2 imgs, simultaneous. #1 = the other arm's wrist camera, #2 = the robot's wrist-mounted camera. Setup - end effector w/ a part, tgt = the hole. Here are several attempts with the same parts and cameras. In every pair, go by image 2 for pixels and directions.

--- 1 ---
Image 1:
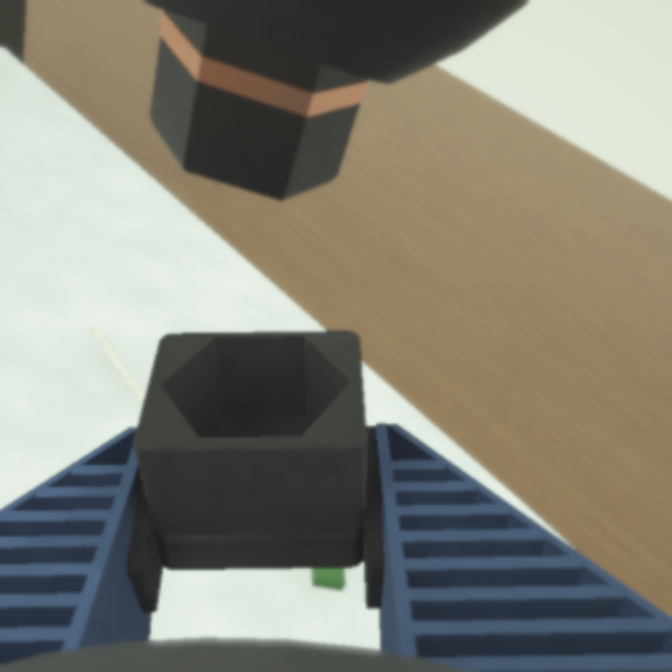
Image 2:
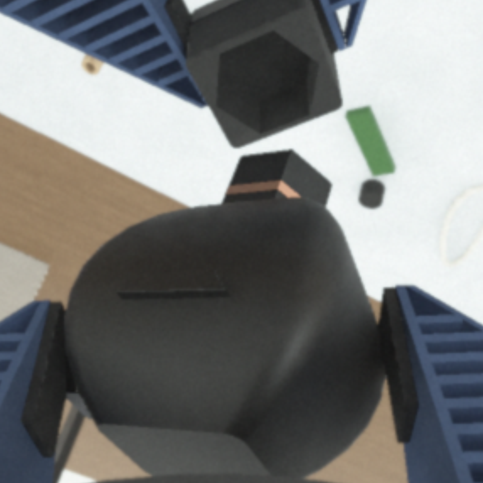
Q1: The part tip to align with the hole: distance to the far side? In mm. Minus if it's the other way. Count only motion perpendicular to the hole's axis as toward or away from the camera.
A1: -7.0
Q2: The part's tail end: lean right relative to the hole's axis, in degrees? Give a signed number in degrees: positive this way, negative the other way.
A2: -16
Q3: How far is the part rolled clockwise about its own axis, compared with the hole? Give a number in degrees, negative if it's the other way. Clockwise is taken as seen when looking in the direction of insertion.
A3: 3
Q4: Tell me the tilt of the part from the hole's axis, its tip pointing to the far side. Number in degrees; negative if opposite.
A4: -6
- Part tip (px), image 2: (282,186)
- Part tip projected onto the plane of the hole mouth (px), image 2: (278,113)

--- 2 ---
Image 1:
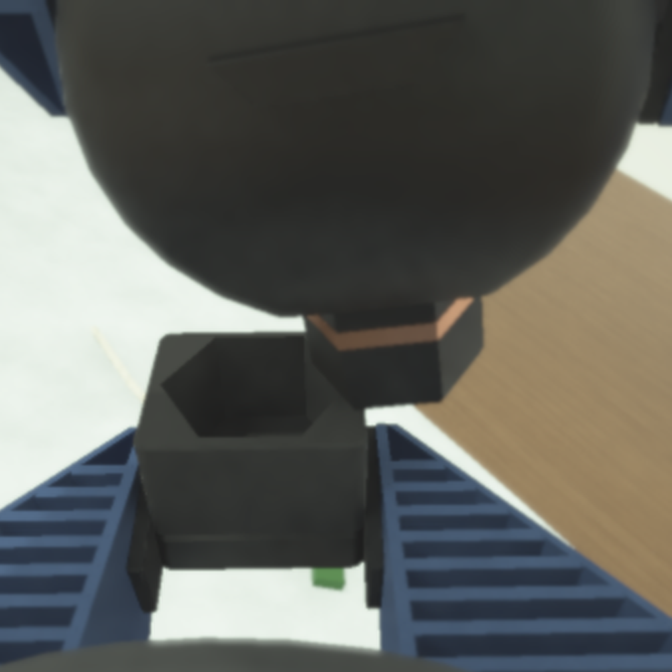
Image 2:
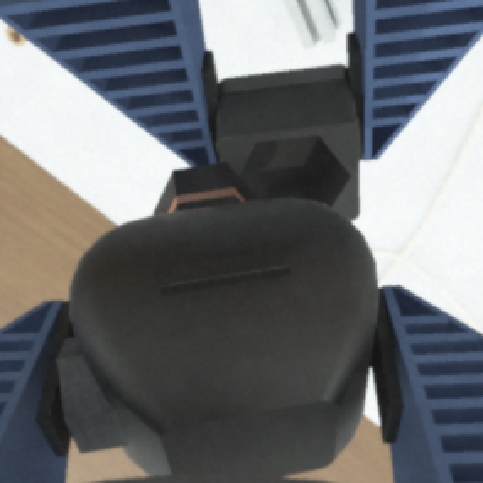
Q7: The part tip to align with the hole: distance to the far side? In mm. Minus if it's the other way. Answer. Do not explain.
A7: -2.5
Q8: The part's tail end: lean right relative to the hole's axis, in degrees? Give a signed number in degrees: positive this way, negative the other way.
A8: 9
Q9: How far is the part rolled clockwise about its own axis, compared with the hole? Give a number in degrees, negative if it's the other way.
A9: 4
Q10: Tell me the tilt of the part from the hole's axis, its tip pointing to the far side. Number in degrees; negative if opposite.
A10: 1
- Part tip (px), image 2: (204,201)
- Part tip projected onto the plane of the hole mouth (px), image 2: (205,192)

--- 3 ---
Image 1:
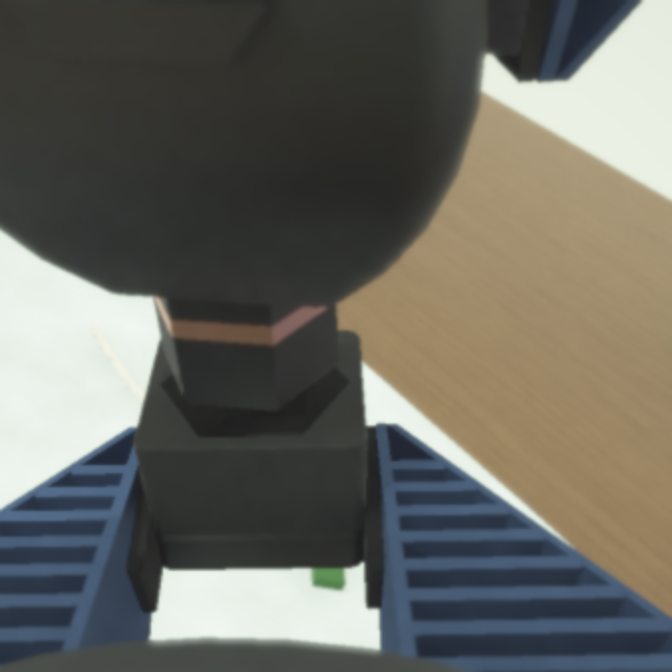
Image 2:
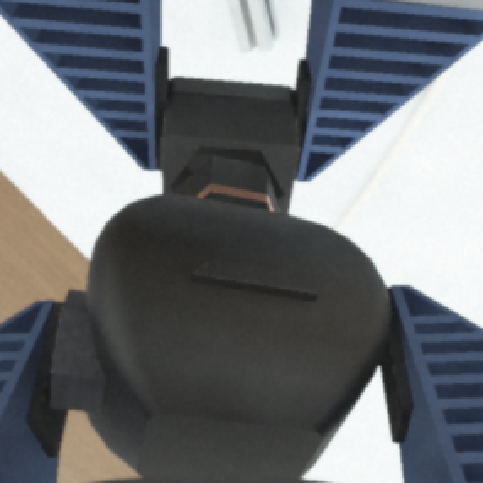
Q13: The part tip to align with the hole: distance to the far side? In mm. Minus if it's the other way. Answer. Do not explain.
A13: 2.9
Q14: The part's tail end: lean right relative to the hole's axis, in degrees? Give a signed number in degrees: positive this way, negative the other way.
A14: 1
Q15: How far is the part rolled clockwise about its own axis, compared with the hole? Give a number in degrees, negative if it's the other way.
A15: 9
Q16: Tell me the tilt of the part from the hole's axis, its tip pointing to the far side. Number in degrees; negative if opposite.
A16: 0
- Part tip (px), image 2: (228,195)
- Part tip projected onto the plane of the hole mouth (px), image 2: (229,179)

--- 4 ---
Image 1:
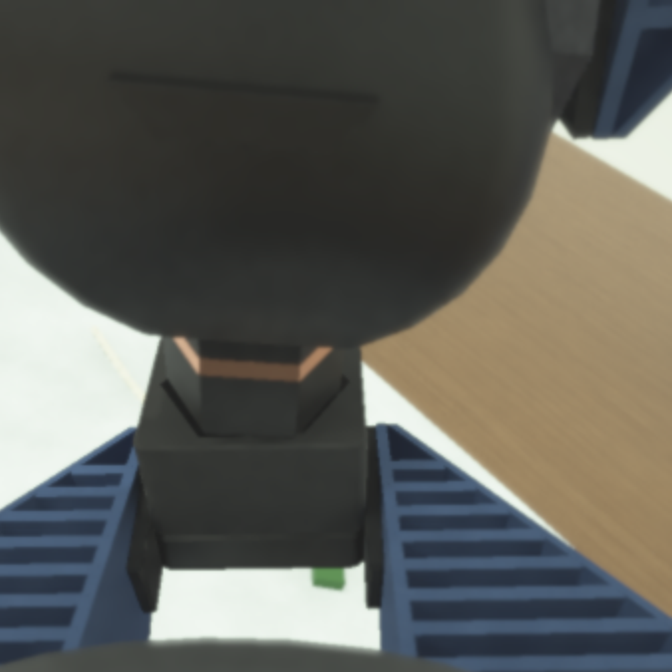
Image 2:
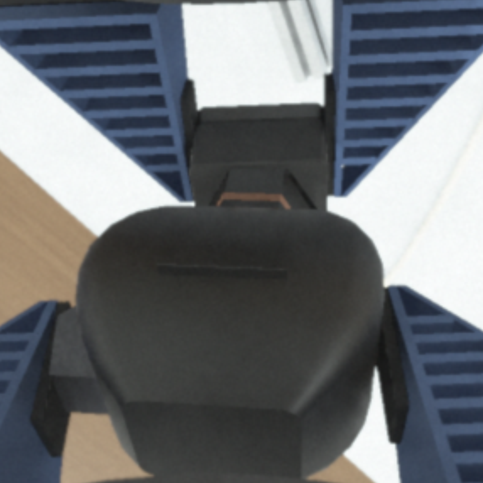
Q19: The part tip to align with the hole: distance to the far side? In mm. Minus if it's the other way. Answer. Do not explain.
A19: 2.6
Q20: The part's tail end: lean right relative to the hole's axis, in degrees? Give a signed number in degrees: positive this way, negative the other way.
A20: -5
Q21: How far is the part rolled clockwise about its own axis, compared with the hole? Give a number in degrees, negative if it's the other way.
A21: 0
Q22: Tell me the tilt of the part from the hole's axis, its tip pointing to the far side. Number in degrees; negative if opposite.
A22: 2
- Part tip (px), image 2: (260,206)
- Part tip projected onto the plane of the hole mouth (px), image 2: (260,203)

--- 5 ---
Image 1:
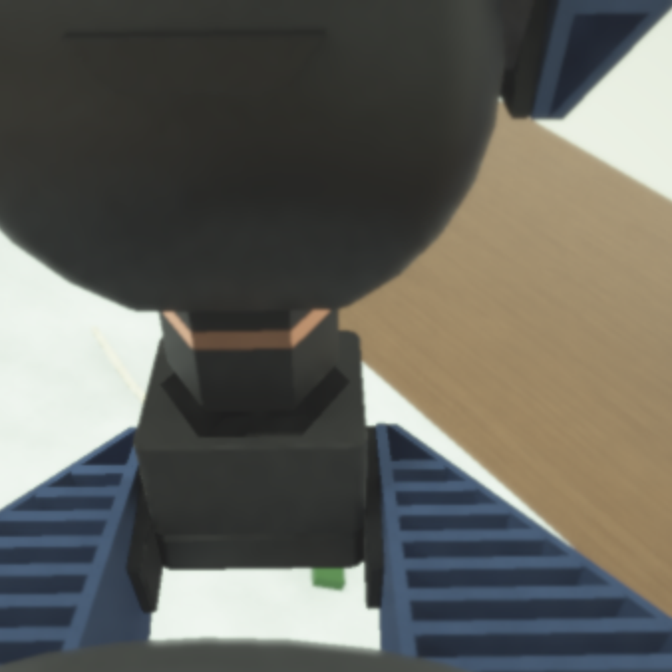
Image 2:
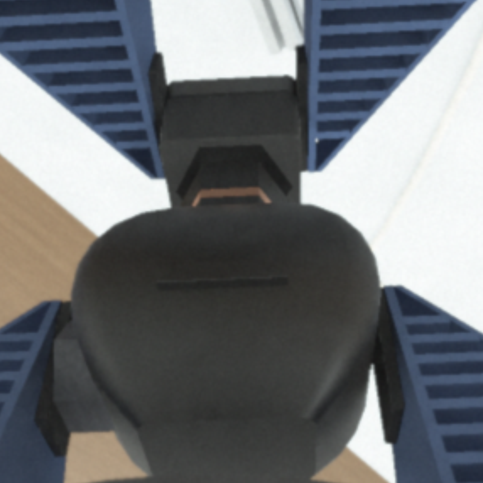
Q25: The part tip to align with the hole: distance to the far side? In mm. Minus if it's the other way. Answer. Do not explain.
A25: 0.0
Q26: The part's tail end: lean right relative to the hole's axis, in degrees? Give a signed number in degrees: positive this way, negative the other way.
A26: 0
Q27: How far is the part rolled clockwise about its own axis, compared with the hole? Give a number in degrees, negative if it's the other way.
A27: 0
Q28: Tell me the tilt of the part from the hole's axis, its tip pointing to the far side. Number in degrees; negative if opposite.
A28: 0
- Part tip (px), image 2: (234,197)
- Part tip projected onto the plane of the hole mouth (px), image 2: (234,189)

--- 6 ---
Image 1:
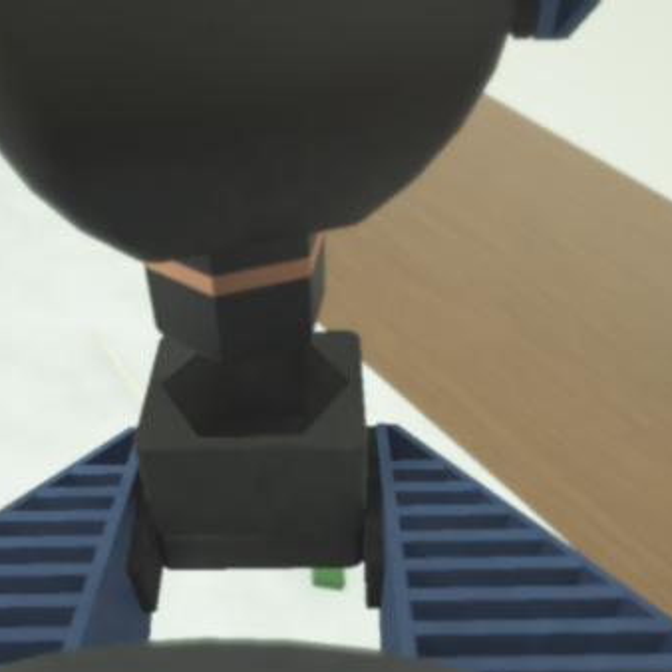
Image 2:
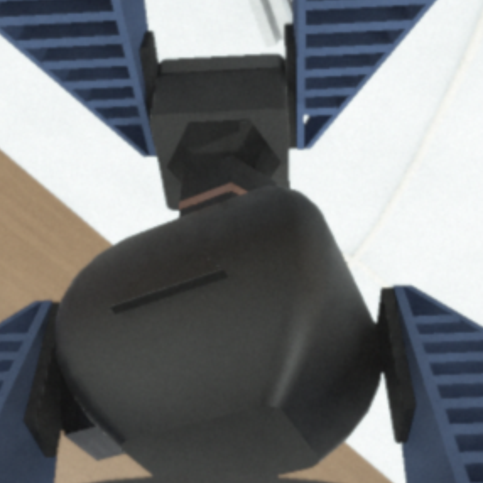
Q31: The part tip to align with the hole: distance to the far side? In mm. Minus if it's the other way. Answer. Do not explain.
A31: -1.6
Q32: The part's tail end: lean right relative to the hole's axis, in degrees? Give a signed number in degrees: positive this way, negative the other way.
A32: 0
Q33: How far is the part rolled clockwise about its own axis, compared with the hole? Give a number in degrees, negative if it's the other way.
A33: -21
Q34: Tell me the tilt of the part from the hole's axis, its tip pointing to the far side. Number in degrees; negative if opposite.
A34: 0
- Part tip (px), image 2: (227,197)
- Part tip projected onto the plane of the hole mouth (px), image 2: (228,171)
